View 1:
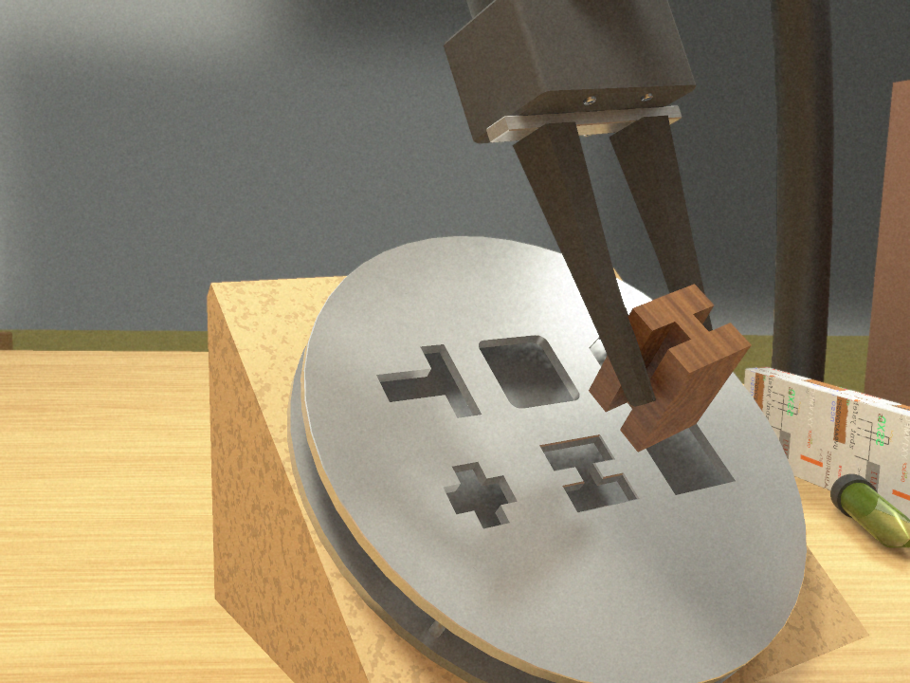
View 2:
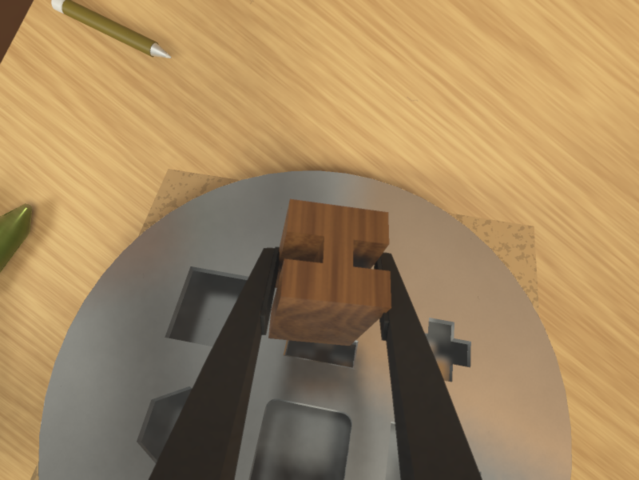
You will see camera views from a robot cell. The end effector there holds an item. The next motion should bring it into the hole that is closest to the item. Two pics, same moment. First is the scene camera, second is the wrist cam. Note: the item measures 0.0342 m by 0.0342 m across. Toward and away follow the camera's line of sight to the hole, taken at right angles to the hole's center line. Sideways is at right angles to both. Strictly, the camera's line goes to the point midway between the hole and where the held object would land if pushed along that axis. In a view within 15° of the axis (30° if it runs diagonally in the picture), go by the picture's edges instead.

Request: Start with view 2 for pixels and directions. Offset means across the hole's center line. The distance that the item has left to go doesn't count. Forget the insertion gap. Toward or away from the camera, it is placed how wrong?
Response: Too much toward the camera

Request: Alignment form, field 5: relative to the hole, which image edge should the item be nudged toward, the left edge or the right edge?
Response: Right edge

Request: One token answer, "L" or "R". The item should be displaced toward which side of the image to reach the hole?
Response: R

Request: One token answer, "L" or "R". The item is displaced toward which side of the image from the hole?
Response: L

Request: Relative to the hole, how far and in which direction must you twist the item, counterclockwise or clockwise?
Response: Twist it 8° clockwise.

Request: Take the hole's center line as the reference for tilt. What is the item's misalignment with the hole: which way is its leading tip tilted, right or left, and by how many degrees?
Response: Left, 10 degrees

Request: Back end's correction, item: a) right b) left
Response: b

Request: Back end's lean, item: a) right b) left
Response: a

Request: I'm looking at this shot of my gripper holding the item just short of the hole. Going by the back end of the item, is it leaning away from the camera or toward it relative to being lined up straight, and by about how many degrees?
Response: Toward the camera, 2°

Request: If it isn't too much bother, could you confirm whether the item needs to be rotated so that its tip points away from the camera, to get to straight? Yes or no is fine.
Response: No

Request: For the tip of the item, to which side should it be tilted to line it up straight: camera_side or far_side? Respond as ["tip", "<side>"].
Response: ["tip", "camera_side"]
